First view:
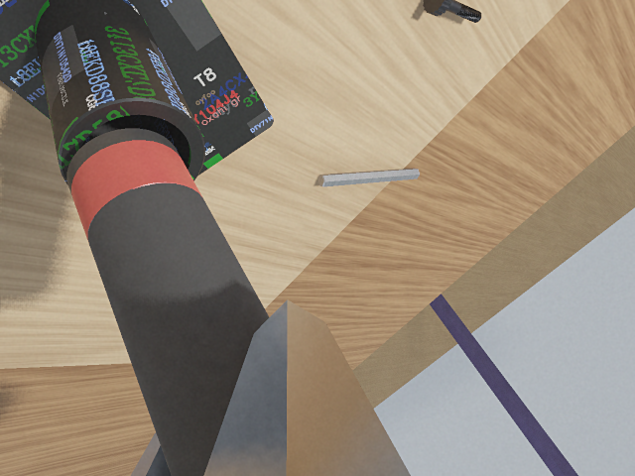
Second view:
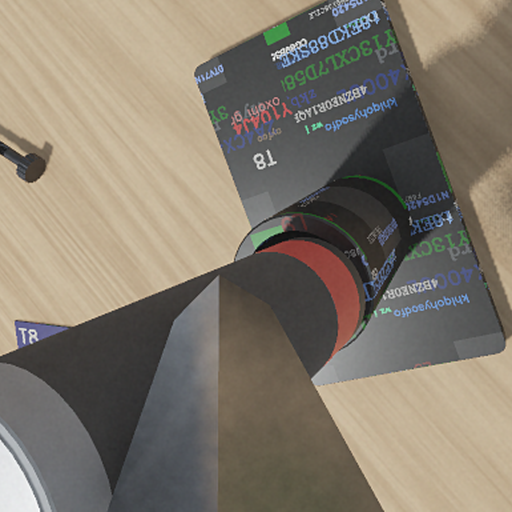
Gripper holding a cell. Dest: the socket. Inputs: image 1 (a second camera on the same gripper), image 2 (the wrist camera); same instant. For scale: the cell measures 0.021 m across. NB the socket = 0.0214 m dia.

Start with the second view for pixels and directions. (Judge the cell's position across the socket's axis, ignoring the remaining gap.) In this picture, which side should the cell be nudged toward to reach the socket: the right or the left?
It should be nudged toward the left.
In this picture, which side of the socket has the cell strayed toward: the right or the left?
It has strayed toward the right.
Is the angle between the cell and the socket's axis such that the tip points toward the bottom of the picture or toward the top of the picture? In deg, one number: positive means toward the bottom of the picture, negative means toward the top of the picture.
4
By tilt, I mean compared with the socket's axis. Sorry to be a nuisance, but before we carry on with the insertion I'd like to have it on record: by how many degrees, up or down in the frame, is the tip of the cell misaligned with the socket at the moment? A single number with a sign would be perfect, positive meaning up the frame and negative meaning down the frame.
-4°
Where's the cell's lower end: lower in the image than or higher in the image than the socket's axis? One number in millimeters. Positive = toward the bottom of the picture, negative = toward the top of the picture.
0
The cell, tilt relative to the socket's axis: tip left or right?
right
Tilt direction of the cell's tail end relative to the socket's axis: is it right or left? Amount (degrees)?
4° left
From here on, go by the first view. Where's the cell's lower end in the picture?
[126, 171]
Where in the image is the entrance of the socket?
[138, 161]
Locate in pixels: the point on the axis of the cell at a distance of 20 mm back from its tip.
[161, 248]
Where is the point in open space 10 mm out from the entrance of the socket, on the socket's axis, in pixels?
[149, 195]
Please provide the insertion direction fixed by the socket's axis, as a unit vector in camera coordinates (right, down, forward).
[-0.42, -0.73, 0.54]
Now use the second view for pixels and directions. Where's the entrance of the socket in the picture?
[298, 286]
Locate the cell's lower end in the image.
[308, 294]
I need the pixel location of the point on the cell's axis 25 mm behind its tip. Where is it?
[244, 337]
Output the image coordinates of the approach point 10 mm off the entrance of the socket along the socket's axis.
[280, 305]
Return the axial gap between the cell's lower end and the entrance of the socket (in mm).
2
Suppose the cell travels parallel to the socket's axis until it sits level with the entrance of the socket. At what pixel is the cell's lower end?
[312, 290]
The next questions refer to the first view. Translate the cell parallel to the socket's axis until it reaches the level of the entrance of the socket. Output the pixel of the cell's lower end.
[124, 164]
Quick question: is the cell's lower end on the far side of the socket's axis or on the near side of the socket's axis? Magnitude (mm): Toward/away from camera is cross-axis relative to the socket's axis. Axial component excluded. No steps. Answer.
0 mm
